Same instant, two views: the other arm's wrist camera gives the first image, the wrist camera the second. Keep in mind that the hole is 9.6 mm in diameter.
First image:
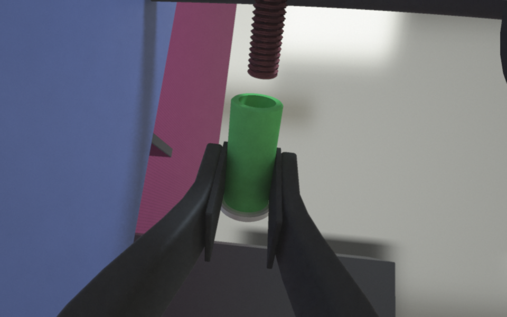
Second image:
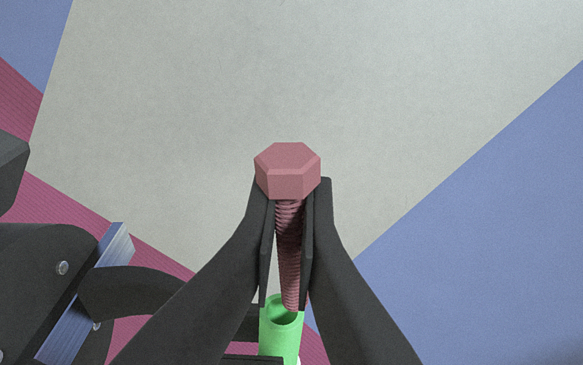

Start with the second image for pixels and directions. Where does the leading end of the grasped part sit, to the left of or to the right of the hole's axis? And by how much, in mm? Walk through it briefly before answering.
Tip at (295,300), hole at (282,310)
Gap along the axis ≈ 6.1 mm
Pushed straight in, it lands at (293,313)
Its miss has a component of 11.8 px right
Scale that way ≈ 3.35 px/mm
Offset = 11.8 / 3.35 = 3.5 mm
=> 3.5 mm right

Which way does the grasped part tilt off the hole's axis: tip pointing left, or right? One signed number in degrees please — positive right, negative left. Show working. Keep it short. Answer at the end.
Tip at (295,300)
30 mm back along its center line: (290,222)
If it were straight, that would be at (304,223)
The difference has a component of 14.3 px left
At about 4.14 px/mm, that's 14.3 / 4.14 = 3.5 mm
Its tail end leans asin(3.5 / 30) = 7° that way, so its tip points right
=> +7
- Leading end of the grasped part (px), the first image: (262,74)
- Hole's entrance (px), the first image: (257,101)
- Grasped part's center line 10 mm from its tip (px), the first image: (267,33)
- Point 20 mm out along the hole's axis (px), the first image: (267,15)
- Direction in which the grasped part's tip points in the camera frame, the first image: [-0.09, 0.81, 0.58]
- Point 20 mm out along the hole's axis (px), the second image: (286,265)
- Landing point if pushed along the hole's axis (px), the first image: (259,97)

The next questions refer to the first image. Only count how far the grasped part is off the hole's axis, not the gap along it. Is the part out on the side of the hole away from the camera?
Yes

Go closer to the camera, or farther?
Closer.
